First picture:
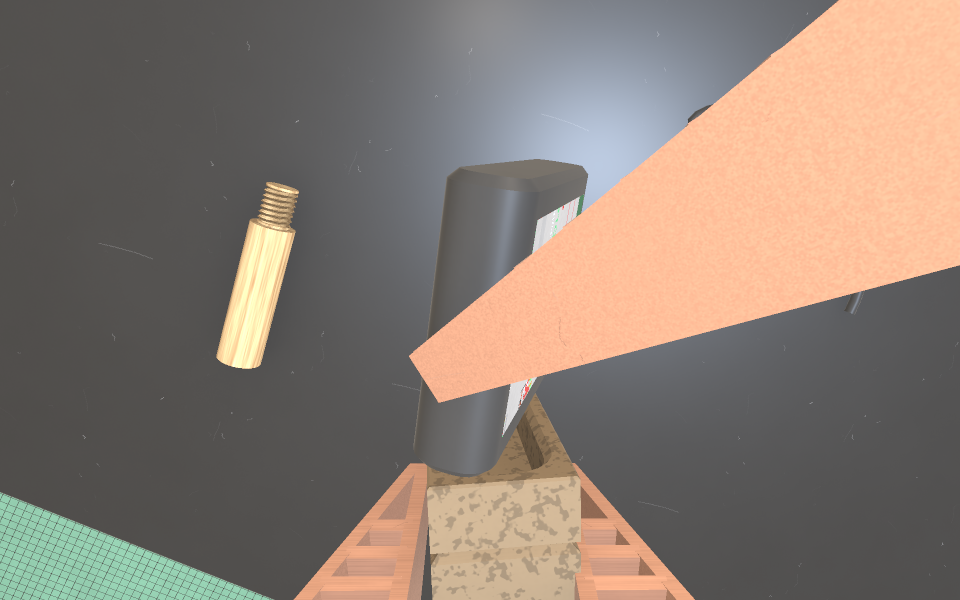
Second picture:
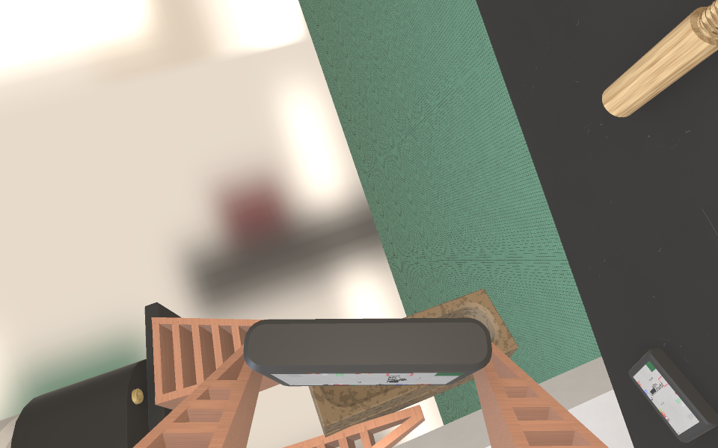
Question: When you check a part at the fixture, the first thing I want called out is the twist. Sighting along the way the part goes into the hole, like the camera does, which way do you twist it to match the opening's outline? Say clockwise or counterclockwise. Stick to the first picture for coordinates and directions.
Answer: counterclockwise

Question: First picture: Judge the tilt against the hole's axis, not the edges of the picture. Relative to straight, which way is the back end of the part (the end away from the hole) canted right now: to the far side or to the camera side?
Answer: Camera side

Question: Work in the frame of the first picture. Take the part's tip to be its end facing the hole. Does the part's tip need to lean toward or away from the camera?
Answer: It needs to lean toward the camera.

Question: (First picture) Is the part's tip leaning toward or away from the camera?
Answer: It's leaning away from the camera.

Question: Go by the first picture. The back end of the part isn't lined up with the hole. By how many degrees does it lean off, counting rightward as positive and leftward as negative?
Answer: +10°

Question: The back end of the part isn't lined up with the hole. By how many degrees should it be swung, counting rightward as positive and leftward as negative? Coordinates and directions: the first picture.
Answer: -10°

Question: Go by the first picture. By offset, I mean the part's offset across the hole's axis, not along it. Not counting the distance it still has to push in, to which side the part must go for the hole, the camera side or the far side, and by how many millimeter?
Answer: To the far side, 15.9 mm.

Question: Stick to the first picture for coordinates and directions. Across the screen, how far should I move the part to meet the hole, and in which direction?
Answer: 2.6 mm to the left
